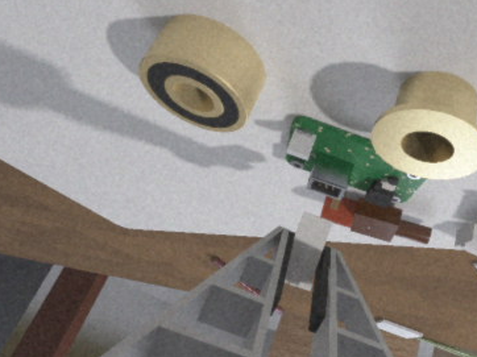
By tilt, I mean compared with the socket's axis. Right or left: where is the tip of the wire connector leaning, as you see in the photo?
right
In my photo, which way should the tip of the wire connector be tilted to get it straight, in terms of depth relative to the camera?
Away from the camera
